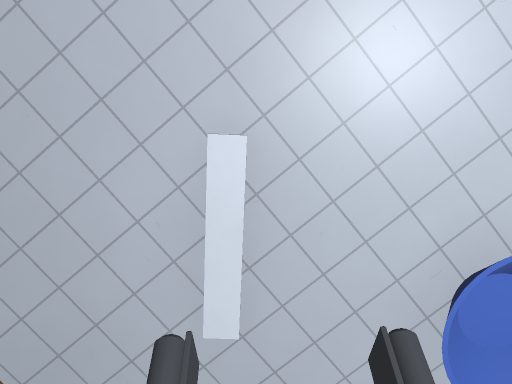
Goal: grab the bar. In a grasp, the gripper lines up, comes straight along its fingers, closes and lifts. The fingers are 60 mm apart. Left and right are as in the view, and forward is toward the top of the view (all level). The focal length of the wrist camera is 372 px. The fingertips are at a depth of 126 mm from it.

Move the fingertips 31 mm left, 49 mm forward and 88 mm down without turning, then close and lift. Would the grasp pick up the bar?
No

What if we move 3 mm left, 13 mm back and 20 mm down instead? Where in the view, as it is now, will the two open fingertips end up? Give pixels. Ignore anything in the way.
[195, 349] and [347, 345]

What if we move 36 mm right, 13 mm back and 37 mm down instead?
[291, 325] and [425, 321]

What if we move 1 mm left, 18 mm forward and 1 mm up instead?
[192, 297] and [375, 293]
